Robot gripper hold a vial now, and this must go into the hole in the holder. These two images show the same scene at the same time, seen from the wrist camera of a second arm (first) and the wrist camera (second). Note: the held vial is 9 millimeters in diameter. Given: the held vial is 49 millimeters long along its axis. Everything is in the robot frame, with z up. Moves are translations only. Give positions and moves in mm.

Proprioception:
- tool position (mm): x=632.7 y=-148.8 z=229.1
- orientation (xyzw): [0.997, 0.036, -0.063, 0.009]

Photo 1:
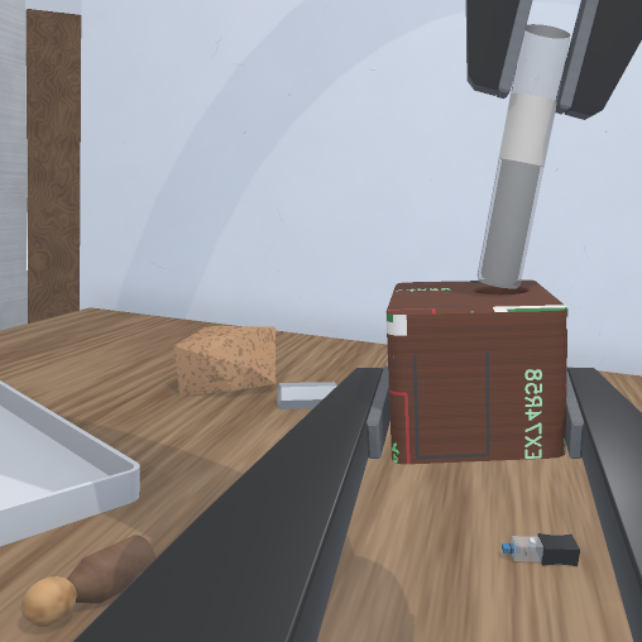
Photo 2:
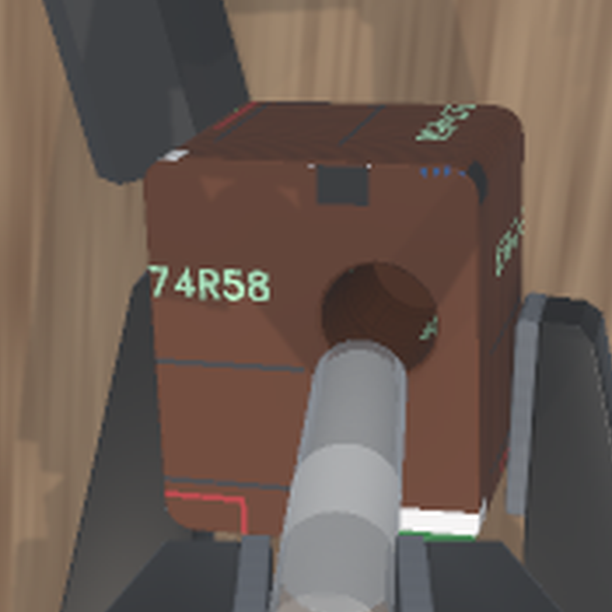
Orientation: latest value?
[0.997, 0.036, -0.063, 0.009]
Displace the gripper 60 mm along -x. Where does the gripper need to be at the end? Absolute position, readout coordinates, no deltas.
x=572.7 y=-148.8 z=229.1
